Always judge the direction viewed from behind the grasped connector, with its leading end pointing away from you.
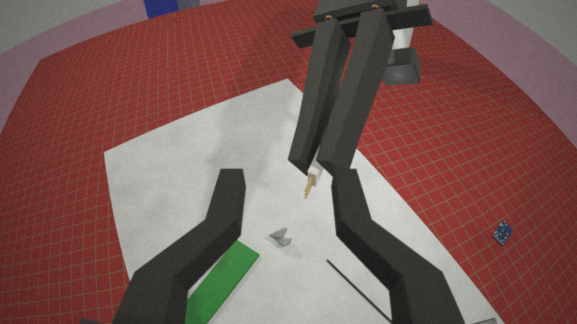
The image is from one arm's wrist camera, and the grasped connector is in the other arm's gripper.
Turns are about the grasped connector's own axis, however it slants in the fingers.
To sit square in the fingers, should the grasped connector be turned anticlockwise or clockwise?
Clockwise
